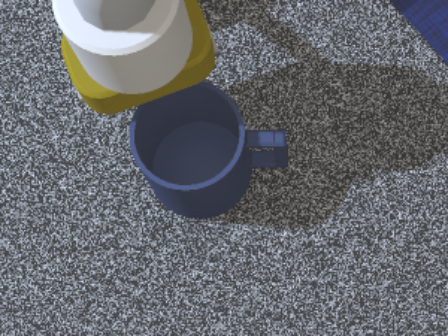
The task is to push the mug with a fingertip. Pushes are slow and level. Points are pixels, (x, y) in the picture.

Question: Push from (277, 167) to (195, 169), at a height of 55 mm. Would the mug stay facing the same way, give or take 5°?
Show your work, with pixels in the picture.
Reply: In the picture, it goes mostly left.
The center of mass is at (203, 154). Projected to the push's height, it's at (201, 148).
The push's line passes below the center of mass.
Pushing left, below the center of mass, turns it clockwise.
Answer: No.
